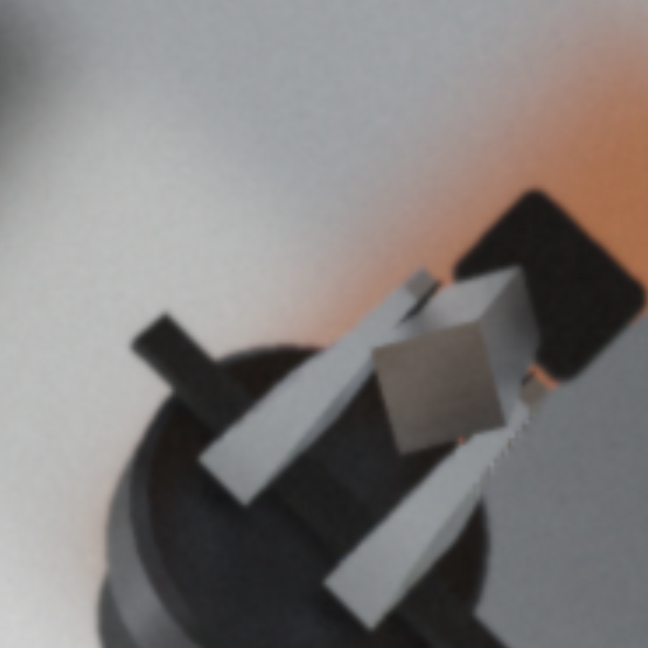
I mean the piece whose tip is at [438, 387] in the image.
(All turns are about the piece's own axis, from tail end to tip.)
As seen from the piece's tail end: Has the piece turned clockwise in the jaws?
no
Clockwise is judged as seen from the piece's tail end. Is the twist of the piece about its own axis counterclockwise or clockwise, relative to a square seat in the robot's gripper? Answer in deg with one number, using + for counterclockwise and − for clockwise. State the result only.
+31
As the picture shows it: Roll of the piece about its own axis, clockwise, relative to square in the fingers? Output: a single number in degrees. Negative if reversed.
+31
